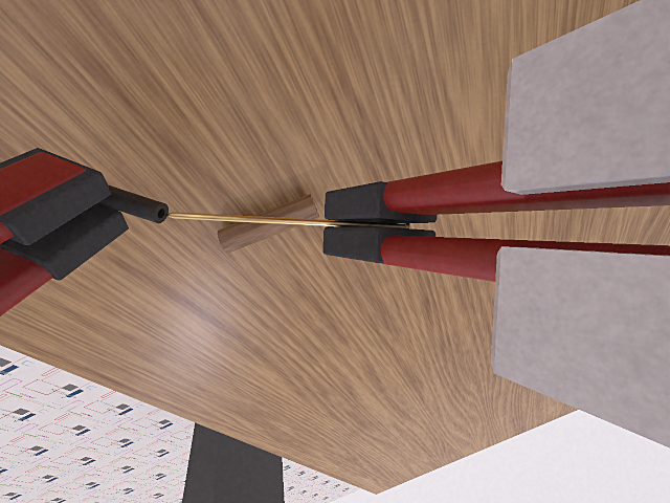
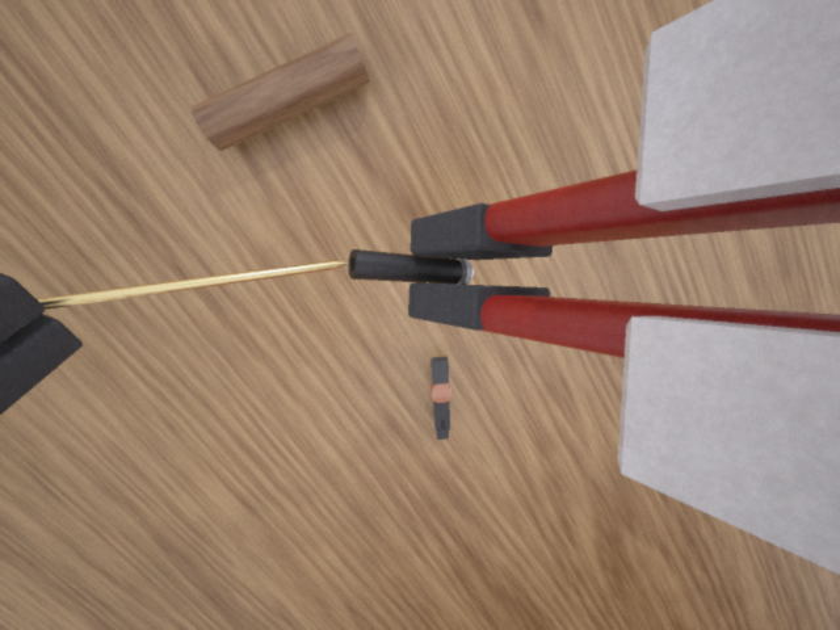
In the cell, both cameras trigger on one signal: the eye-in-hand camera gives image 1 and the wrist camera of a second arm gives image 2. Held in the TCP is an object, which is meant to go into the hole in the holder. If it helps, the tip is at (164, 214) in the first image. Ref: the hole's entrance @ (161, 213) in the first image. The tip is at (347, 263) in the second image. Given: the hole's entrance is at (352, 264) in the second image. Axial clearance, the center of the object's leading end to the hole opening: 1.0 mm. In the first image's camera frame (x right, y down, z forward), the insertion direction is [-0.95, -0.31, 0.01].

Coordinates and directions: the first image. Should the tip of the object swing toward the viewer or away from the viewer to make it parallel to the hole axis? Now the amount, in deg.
toward, 3°

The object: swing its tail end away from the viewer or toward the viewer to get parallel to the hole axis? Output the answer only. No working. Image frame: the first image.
away
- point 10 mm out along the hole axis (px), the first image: (193, 224)
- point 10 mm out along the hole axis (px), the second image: (302, 260)

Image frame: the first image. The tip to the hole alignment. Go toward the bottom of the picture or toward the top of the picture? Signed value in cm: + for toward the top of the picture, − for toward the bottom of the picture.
+0.01
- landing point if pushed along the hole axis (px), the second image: (352, 263)
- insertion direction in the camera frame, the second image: [0.87, 0.02, 0.49]
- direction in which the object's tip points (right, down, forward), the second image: [0.93, -0.17, 0.32]
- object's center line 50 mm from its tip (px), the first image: (333, 223)

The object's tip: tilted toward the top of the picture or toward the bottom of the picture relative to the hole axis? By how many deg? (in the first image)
down, 15°

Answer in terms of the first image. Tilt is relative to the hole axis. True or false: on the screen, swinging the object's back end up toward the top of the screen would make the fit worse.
True
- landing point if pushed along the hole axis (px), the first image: (161, 213)
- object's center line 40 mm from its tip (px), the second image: (113, 294)

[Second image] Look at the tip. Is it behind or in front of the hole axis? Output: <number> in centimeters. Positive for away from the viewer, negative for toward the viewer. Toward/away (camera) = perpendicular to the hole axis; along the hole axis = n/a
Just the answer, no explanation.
0.00
